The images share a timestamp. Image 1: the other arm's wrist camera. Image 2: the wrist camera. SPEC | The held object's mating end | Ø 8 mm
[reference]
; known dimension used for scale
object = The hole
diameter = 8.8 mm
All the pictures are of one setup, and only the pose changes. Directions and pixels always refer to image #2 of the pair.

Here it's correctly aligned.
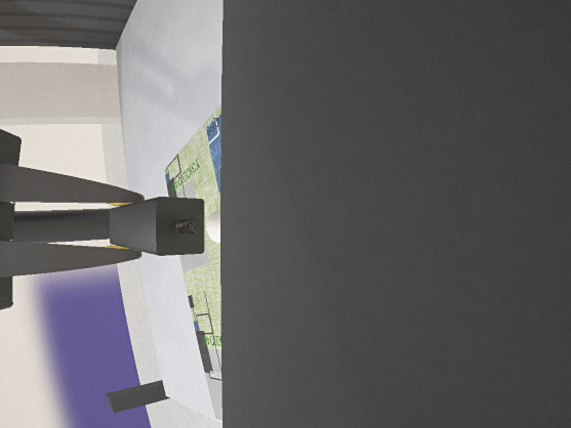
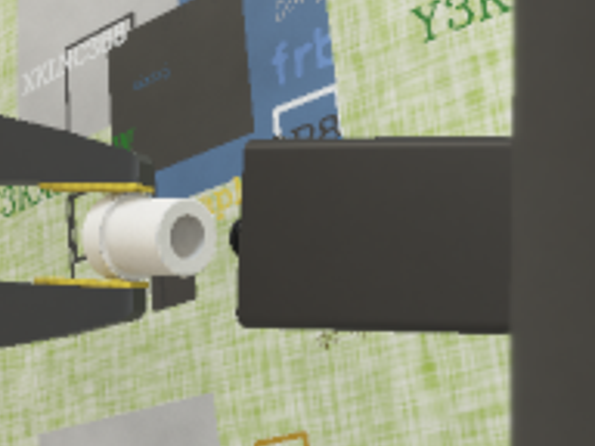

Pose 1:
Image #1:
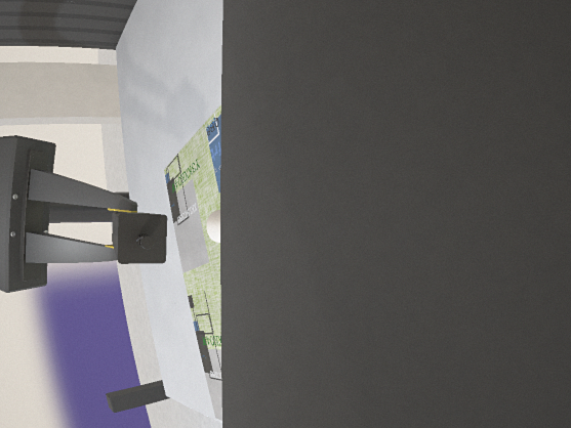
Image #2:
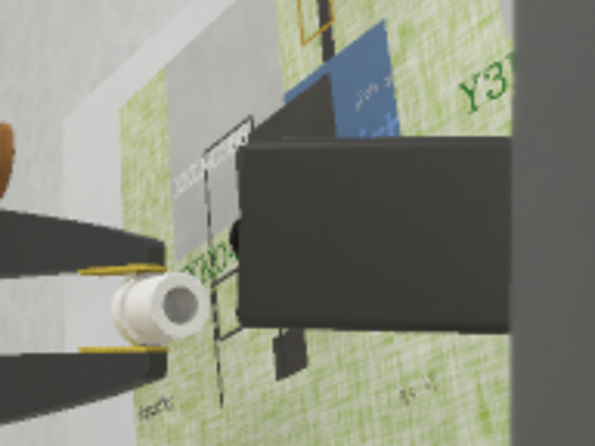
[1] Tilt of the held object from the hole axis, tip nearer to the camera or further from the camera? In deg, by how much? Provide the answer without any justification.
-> 15° nearer
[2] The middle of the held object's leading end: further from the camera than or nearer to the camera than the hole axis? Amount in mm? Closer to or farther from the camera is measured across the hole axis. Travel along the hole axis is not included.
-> 7.3 mm nearer
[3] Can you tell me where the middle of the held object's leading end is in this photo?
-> (244, 237)
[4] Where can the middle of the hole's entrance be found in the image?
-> (180, 305)
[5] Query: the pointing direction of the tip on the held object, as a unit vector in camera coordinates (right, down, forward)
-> [-0.82, -0.02, 0.57]
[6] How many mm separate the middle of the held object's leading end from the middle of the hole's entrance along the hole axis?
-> 55.6 mm

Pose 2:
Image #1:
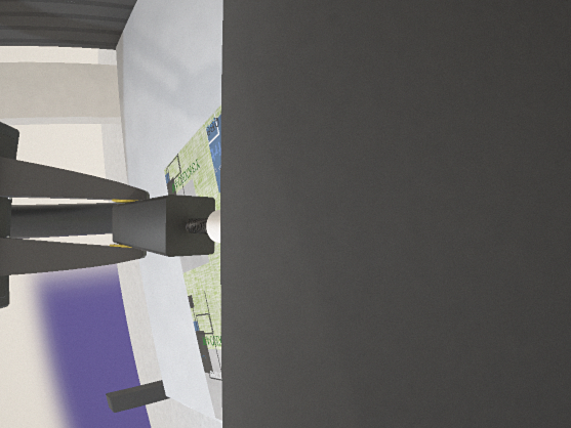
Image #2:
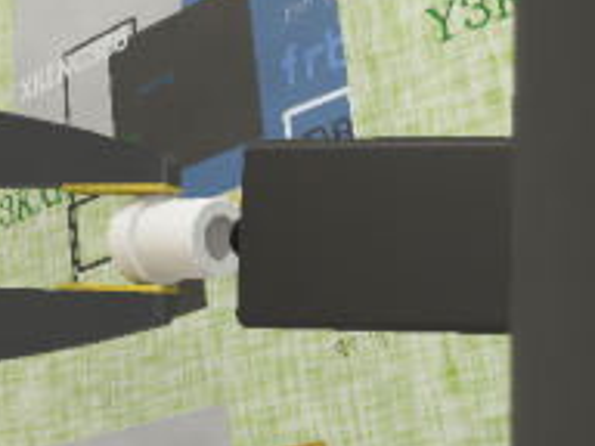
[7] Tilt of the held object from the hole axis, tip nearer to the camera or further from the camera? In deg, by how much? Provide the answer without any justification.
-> 1° further
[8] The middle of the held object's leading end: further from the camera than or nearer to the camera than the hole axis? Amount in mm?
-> 0.0 mm
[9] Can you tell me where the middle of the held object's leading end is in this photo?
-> (244, 237)
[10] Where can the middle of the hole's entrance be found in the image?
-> (221, 238)
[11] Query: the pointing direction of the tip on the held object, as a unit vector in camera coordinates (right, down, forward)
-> [-0.82, -0.02, 0.57]
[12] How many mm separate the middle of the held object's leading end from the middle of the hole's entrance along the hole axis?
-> 6.2 mm

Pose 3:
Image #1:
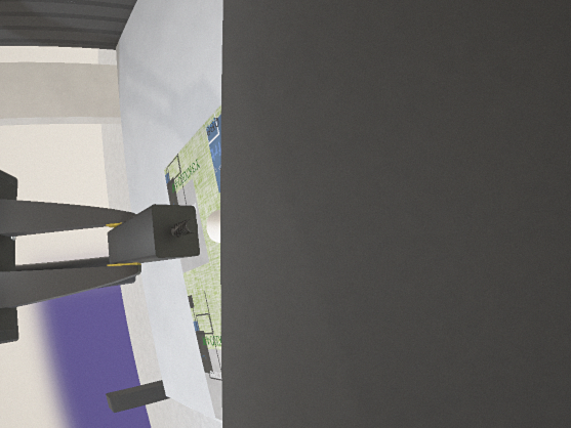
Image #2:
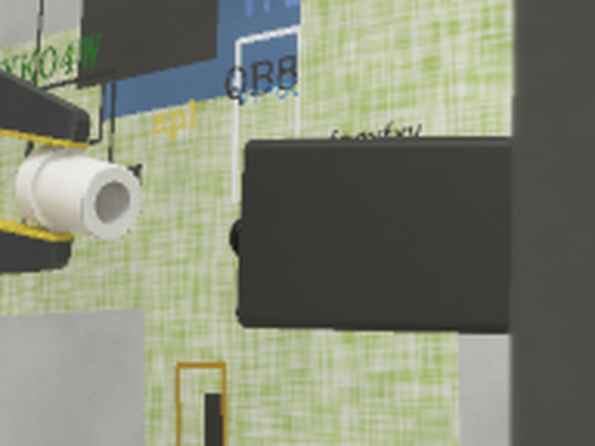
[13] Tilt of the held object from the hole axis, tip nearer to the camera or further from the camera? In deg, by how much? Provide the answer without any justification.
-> 3° further
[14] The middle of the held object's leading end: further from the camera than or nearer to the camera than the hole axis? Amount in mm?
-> 6.8 mm further
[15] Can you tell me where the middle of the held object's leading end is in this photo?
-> (244, 237)
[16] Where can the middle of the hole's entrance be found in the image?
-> (112, 203)
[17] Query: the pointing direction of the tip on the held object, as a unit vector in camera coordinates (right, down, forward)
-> [-0.82, -0.02, 0.57]
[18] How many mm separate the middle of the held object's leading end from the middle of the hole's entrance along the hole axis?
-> 32.7 mm

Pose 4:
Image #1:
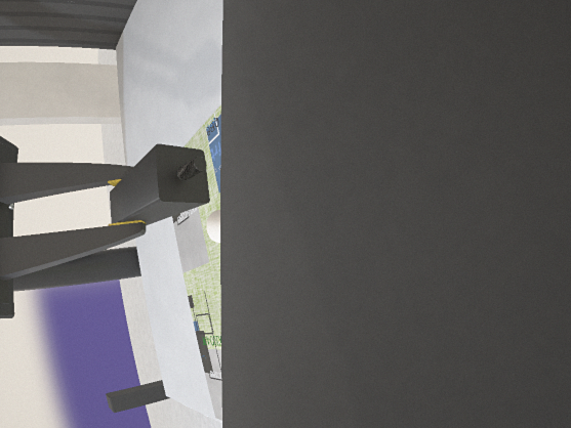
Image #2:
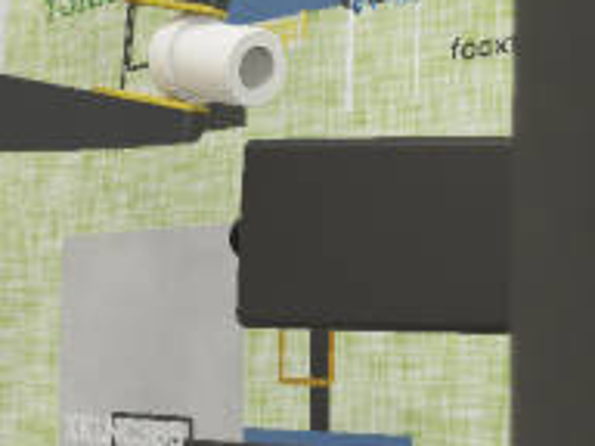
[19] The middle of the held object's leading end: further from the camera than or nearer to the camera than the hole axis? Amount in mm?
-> 1.5 mm nearer
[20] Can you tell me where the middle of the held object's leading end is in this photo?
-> (244, 237)
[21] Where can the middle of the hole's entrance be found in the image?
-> (257, 68)
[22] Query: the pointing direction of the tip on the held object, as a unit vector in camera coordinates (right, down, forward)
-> [-0.82, -0.02, 0.57]
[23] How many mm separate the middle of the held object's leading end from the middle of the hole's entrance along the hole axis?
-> 10.1 mm

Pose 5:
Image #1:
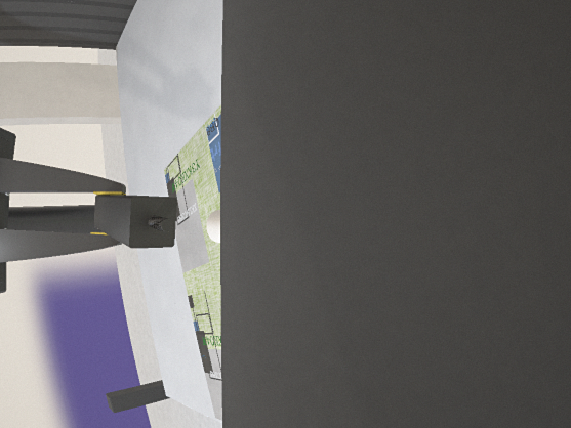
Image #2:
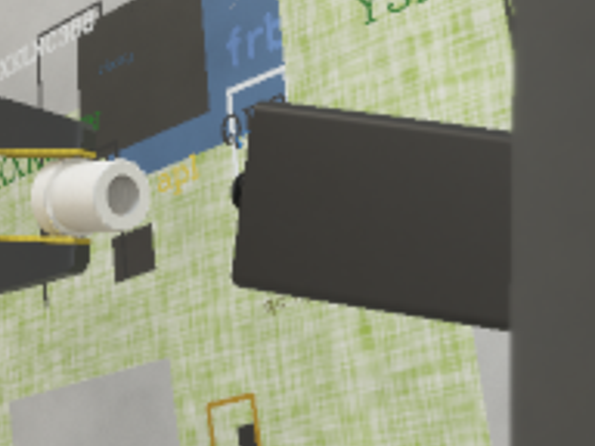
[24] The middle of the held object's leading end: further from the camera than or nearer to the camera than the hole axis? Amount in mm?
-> 2.9 mm nearer
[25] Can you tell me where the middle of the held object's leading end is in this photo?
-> (246, 191)
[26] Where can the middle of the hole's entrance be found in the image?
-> (123, 195)
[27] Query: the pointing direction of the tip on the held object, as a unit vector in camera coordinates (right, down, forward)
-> [-0.82, -0.13, 0.56]
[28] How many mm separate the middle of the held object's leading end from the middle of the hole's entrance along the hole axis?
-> 43.5 mm
